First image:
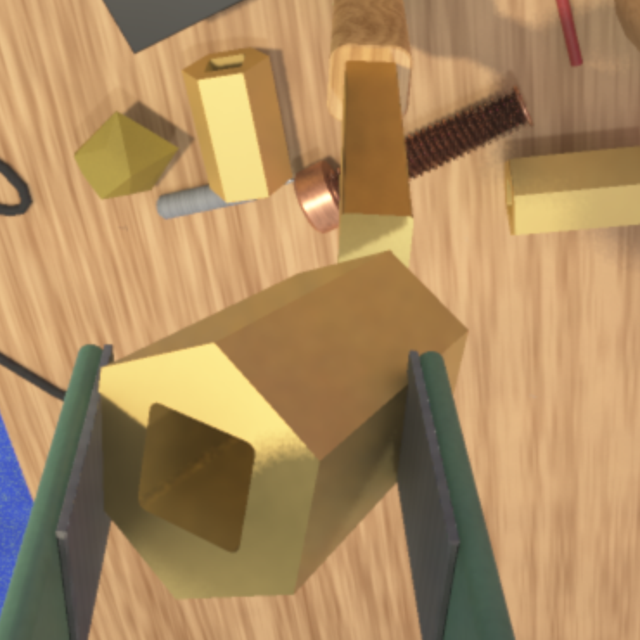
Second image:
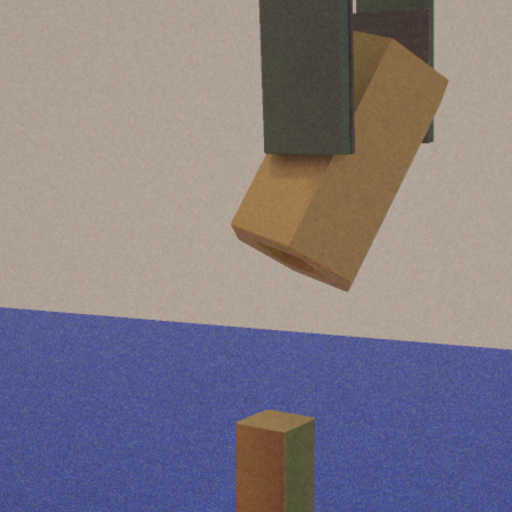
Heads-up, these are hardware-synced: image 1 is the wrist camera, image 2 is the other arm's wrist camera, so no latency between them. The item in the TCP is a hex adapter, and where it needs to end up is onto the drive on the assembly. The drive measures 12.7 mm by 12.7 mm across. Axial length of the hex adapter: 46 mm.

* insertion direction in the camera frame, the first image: [0.10, -0.50, 0.86]
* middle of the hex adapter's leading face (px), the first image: [370, 348]
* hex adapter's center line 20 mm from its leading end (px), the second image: [333, 175]
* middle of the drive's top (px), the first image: [374, 246]
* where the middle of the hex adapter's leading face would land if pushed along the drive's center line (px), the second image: [289, 420]
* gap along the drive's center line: 0.0344 m
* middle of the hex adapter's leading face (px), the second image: [291, 260]
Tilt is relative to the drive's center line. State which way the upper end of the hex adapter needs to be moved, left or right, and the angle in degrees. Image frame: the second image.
Left, 26 degrees
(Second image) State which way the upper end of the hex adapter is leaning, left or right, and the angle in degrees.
Right, 26 degrees
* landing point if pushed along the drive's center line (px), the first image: [367, 232]
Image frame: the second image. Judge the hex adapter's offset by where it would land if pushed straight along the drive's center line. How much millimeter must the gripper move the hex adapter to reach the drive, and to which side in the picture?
3.0 mm to the left
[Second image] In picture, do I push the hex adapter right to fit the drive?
No
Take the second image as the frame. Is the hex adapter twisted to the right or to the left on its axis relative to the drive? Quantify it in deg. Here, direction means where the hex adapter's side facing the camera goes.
left, 4°
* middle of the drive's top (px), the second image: [275, 420]
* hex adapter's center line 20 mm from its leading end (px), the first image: [308, 394]
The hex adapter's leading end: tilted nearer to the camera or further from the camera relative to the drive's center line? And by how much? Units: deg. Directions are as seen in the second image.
nearer, 14°
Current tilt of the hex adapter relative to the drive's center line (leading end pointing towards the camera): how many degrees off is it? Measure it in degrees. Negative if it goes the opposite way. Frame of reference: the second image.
+14
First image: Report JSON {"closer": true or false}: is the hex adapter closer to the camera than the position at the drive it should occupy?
{"closer": true}
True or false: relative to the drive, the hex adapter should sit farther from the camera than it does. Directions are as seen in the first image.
True
